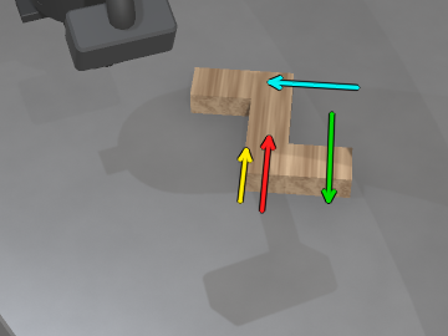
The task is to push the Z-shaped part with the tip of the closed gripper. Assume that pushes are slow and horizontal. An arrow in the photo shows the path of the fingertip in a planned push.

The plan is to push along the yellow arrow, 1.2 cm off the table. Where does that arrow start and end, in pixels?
From (240, 201) to (246, 150)

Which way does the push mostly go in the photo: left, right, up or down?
up

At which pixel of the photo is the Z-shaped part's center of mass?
(269, 129)

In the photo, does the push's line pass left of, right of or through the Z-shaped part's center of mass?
Left of it

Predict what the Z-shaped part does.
It slides, and turns clockwise by about 10° (seen from above).
